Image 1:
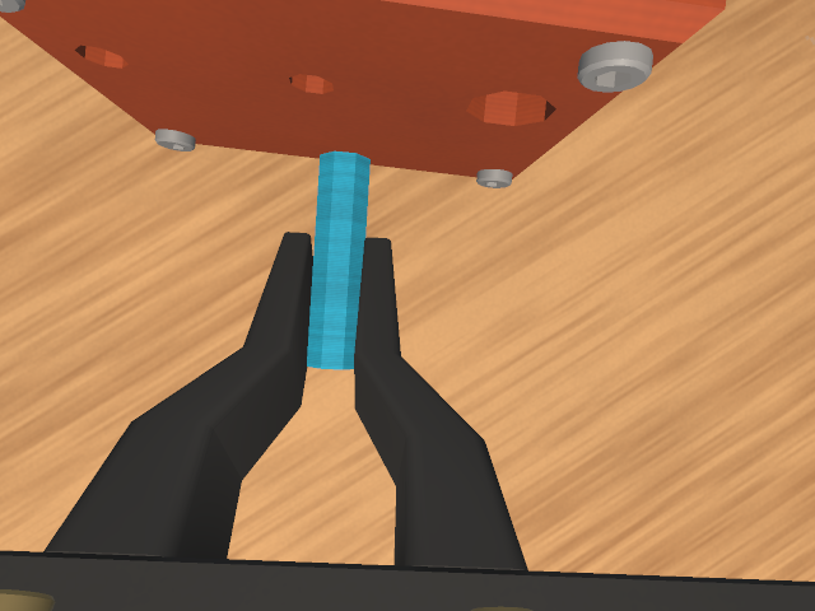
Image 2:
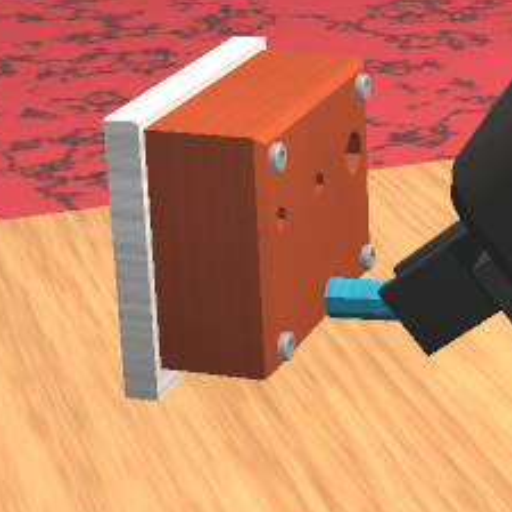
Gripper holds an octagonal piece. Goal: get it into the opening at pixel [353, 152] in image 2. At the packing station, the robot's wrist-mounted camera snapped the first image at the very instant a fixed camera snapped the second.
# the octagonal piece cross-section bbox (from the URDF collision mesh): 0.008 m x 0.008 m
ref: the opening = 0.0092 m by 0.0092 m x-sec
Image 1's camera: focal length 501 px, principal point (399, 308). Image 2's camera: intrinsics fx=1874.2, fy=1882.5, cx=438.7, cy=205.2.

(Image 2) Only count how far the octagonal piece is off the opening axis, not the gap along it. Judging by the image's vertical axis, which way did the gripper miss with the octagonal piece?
Down
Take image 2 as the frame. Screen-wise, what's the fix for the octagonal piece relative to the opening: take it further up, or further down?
Take it further up on the screen.
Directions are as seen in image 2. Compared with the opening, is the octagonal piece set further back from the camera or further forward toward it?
Further forward
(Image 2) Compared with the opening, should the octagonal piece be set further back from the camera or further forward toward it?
Further back
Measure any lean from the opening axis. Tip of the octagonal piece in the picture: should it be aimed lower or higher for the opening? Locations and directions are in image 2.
higher
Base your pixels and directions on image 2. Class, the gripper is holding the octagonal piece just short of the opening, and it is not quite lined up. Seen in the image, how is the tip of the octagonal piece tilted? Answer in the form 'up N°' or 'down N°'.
down 3°
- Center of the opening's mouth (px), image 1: (510, 110)
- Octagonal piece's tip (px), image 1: (345, 160)
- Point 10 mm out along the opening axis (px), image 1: (500, 199)
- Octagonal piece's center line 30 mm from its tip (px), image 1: (333, 345)
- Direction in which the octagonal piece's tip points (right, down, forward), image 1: [0.06, -1.00, 0.02]
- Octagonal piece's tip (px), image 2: (330, 297)
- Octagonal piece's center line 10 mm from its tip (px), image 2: (375, 299)
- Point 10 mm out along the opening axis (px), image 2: (396, 155)
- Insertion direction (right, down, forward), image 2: [-0.96, -0.08, 0.28]
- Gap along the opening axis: 1 mm
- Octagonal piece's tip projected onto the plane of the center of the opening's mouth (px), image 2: (327, 297)
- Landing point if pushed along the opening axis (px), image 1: (345, 156)
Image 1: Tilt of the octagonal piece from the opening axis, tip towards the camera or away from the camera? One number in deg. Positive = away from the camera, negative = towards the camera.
2
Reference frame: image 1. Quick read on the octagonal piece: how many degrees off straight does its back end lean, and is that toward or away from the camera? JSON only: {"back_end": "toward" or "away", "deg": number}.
{"back_end": "toward", "deg": 2}
